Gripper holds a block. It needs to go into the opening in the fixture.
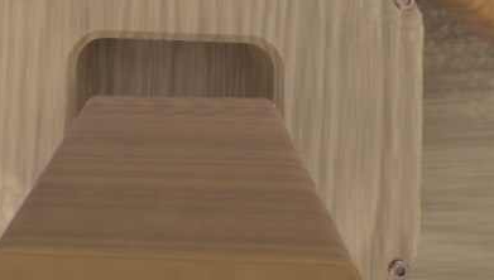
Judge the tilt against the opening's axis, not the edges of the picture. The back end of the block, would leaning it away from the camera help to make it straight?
No

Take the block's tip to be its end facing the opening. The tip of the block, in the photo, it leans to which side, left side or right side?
right

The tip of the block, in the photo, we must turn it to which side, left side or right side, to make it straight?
left

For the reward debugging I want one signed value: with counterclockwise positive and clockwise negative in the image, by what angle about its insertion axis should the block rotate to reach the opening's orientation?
-2°

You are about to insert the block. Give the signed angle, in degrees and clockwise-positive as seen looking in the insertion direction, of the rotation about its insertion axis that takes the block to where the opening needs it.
+2°

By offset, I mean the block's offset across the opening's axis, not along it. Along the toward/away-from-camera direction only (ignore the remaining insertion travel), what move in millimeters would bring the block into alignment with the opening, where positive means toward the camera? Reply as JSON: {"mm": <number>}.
{"mm": 6.6}
